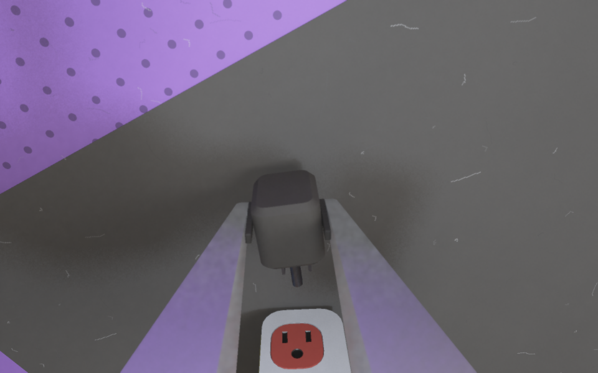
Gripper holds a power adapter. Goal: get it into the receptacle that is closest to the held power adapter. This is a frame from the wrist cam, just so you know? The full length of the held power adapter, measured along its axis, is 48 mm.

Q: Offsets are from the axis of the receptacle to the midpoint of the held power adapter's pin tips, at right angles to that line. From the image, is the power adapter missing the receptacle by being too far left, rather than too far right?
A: No
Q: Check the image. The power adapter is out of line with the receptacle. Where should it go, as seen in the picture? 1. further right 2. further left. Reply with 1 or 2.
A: 2
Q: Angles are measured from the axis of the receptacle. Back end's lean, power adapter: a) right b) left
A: b
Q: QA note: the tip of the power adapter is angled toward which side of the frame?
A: Right
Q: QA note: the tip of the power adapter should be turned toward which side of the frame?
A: Left
